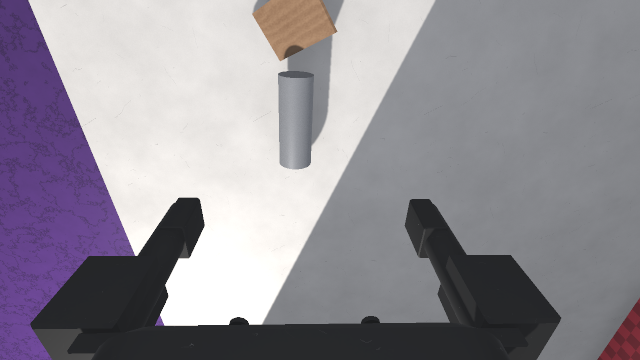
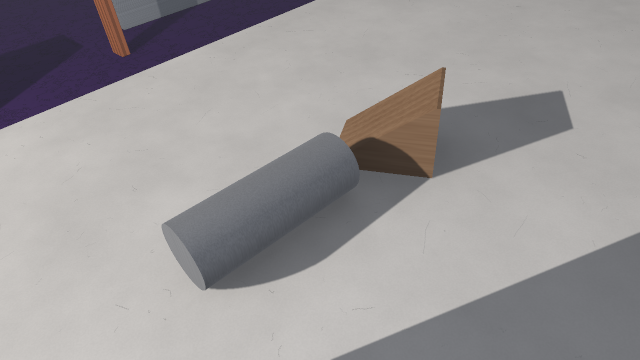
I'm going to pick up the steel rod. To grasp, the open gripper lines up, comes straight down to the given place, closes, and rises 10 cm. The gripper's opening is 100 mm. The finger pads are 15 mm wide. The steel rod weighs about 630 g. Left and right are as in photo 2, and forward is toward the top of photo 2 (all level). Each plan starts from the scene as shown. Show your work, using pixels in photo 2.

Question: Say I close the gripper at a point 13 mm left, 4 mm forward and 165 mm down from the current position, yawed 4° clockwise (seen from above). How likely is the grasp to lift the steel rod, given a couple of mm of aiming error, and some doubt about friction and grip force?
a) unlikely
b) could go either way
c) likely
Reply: Open fingertips: (221, 132) and (349, 231)
Their height above the table: 30 mm
Way in: clear.
The fingers overlap it by 3 mm from their tips.
They meet a corner or a slope.
That's too steep for friction to hold.
Answer: a

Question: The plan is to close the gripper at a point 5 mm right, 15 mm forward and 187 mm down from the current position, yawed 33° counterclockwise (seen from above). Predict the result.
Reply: Open fingertips: (227, 182) and (417, 201)
Their height above the table: 9 mm
Way in: clear.
The fingers overlap it by 25 mm from their tips.
Width at the pads: 48 mm
Once gripped, the pads press on it about 10° from head-on.
Weight: about 630 g
Center of mass: (268, 204), 26 mm horizontally from the middle of where it's gripped
That's more twist than the pads can resist.
Answer: It swings in the fingers, since they grip too far from its center of mass.

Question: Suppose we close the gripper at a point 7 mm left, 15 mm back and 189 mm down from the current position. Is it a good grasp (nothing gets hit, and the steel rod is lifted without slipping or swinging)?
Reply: Open fingertips: (231, 191) and (374, 301)
Their height above the table: 6 mm
Way in: clear.
The fingers overlap it by 27 mm from their tips.
Width at the pads: 33 mm
Once gripped, the pads press on it head-on.
Weight: about 630 g
Center of mass: (268, 204), 0 mm horizontally from the middle of where it's gripped
The pads can hold that.
Answer: Yes

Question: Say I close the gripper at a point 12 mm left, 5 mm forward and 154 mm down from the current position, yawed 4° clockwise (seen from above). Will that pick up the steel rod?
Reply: Open fingertips: (220, 113) and (352, 207)
Their height above the table: 41 mm
Way in: clear.
Between the pads: nothing. They close 8 mm short of it.
Answer: No.

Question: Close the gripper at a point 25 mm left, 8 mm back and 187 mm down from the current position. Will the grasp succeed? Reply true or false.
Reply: Open fingertips: (199, 182) and (327, 287)
Their height above the table: 8 mm
Way in: clear.
The fingers overlap it by 25 mm from their tips.
Width at the pads: 33 mm
Once gripped, the pads press on it head-on.
Weight: about 630 g
Center of mass: (268, 204), 10 mm horizontally from the middle of where it's gripped
The pads can hold that.
Answer: true

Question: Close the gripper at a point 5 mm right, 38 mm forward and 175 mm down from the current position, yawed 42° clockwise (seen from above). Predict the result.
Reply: Open fingertips: (314, 100) and (319, 210)
Their height above the table: 21 mm
Way in: clear.
The fingers overlap it by 13 mm from their tips.
They meet a corner or a slope.
That's too steep for friction to hold.
Answer: It slips out as the fingers close.
